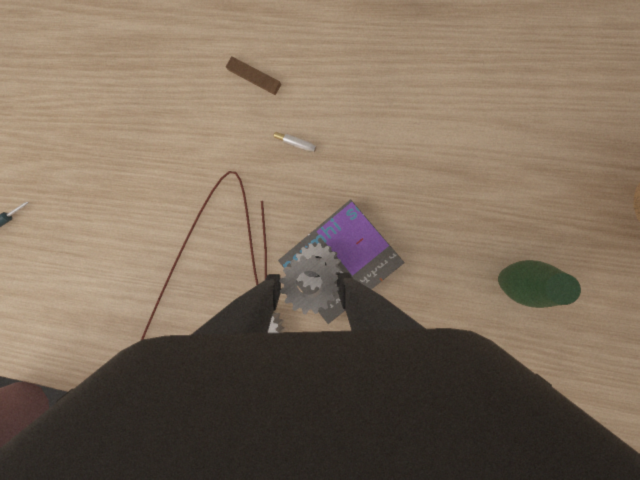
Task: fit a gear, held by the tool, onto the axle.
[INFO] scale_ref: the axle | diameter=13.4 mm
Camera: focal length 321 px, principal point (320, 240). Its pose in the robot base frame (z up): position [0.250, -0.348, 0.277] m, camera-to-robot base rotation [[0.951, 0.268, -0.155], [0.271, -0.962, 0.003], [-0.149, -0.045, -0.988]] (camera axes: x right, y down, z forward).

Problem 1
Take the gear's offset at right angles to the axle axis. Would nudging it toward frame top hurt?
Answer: No

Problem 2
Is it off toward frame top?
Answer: No

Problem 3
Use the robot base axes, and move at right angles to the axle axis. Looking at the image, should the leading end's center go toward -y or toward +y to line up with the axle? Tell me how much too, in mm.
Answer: +y, 8.5 mm

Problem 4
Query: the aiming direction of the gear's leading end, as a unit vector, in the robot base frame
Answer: [-0.18, -0.05, -0.98]

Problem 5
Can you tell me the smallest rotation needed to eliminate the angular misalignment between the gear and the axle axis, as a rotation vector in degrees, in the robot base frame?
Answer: [3, -10, 0]

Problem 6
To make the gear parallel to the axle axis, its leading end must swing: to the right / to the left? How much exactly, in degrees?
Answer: Right, 10.6 degrees

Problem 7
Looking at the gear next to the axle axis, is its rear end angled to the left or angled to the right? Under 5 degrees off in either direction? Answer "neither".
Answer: Right

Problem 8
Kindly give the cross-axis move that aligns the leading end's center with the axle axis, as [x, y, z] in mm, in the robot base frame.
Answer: [-3.1, 8.5, 0.0]
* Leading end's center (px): (309, 281)
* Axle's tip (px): (311, 267)
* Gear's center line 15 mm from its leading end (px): (309, 284)
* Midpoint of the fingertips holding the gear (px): (309, 283)
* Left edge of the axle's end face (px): (302, 267)

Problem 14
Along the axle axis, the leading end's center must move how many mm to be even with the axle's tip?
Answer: Hard to tell when looking along the axis: roughly 0 to 23 mm. A look from the side would settle it.
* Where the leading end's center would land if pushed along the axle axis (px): (312, 280)
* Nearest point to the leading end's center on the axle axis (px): (308, 268)
